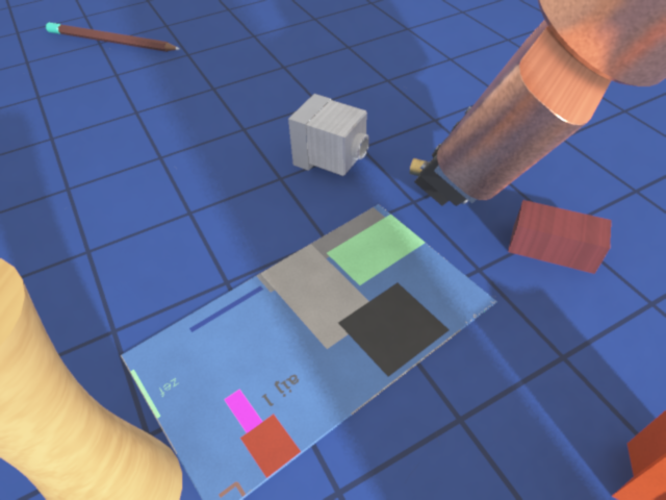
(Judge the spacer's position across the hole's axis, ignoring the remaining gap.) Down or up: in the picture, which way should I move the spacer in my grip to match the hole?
up
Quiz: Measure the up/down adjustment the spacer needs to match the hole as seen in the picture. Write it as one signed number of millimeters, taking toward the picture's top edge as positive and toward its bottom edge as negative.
+1 mm
